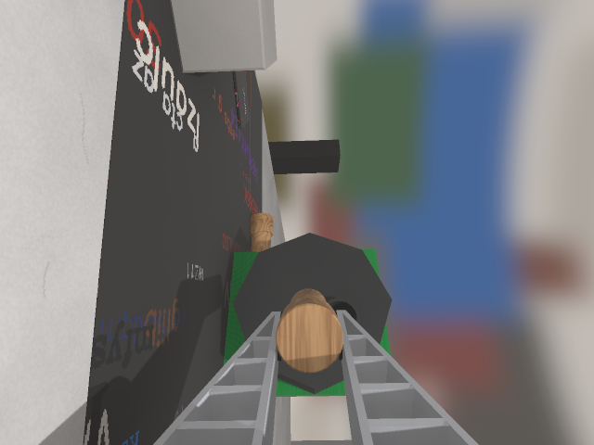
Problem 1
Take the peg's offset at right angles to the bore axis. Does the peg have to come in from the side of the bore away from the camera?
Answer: No

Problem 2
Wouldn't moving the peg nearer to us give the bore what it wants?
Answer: No

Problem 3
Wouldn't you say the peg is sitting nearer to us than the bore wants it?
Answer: Yes

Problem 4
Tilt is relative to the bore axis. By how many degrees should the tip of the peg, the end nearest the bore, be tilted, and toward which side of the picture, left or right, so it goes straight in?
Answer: 4° to the right

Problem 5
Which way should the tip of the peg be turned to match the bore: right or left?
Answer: Right

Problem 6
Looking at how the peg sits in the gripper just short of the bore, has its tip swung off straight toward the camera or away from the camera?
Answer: Its tip has swung 28° away from the camera.

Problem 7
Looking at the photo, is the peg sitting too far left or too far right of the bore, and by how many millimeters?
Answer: Too far left, 16.6 mm

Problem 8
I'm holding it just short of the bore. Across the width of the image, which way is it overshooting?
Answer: To the left.
